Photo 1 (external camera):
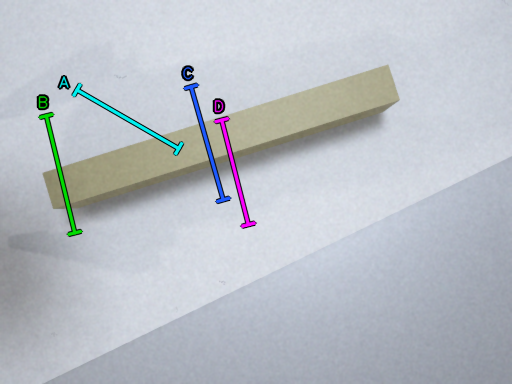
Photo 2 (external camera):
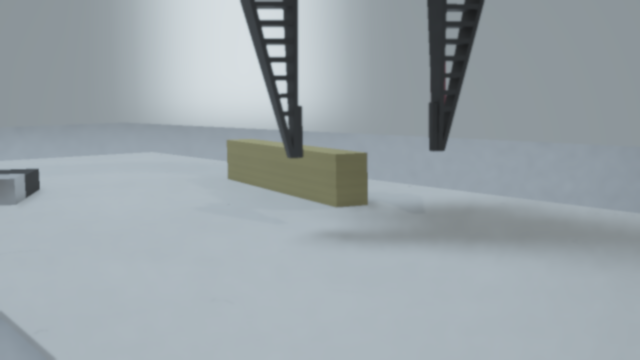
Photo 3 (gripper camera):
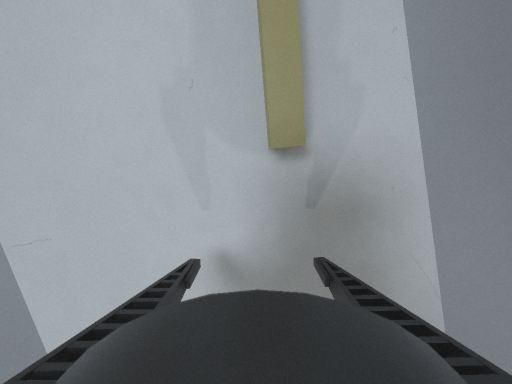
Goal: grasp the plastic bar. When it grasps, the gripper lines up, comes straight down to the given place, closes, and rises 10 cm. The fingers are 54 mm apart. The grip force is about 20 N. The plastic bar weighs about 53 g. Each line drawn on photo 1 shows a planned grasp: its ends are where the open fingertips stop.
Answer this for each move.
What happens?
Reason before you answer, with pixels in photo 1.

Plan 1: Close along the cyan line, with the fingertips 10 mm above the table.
Open fingertips: (77, 89) and (178, 148)
Way in: a finger hits the plastic bar at (174, 149).
Answer: A finger hits the plastic bar on the way in.
